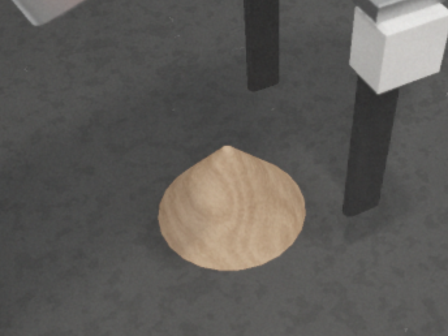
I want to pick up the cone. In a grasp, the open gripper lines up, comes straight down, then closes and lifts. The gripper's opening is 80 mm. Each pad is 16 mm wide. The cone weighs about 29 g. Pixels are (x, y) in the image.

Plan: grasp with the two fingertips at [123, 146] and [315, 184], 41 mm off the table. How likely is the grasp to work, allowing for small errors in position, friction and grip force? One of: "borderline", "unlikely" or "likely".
unlikely
